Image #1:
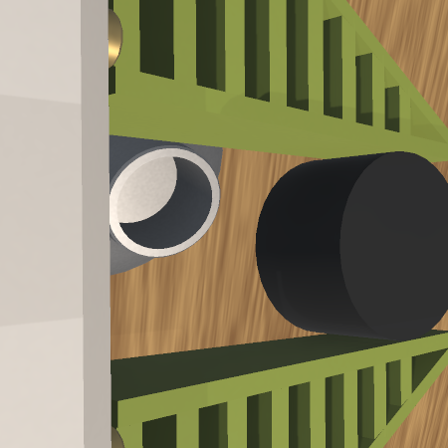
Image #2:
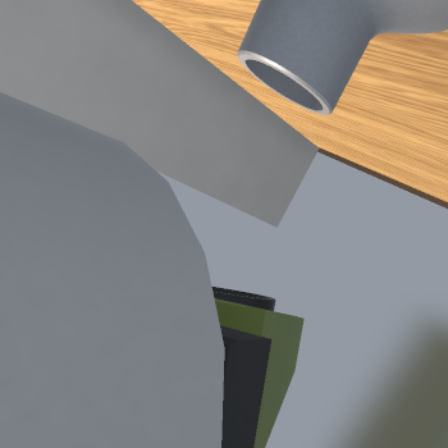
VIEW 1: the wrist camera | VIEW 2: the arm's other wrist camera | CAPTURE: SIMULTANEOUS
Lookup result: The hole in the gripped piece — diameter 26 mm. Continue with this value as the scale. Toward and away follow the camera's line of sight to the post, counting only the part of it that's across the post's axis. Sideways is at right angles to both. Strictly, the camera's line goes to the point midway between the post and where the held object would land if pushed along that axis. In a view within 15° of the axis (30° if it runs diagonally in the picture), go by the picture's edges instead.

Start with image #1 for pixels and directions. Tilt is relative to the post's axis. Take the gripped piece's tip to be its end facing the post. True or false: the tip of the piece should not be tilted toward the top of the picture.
False
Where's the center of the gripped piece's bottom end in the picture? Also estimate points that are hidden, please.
[324, 246]
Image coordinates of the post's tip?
[166, 203]
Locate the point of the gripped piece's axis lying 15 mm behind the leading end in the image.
[391, 246]
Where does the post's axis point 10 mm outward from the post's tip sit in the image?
[190, 219]
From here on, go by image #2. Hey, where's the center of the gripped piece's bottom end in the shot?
[220, 290]
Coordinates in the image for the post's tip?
[284, 86]
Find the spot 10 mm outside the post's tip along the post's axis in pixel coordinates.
[264, 127]
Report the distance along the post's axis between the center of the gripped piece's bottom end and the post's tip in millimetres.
49.7 mm
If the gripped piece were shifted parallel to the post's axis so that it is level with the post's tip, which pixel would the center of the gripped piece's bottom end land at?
[317, 101]
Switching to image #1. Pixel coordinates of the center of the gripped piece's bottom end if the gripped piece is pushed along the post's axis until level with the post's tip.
[182, 160]
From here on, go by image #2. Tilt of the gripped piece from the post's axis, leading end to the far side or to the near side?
far side
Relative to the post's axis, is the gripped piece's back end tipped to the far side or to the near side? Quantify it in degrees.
near side, 13°
